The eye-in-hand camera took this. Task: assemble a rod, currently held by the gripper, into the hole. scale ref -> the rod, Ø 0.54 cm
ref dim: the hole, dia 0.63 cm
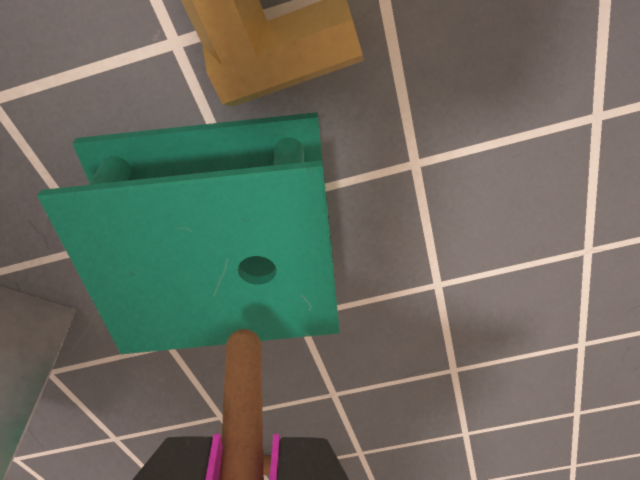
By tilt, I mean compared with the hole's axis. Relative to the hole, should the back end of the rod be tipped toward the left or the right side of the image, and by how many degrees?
Toward the left side, 3 degrees

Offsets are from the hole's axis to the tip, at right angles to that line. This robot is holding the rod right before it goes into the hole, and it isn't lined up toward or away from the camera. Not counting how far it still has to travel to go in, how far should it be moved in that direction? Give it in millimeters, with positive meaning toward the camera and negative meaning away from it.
+7.1 mm

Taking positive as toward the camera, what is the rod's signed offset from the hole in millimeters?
-7.1 mm

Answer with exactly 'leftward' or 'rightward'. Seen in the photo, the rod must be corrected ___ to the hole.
rightward

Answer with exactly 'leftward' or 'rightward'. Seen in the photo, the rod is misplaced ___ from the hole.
leftward
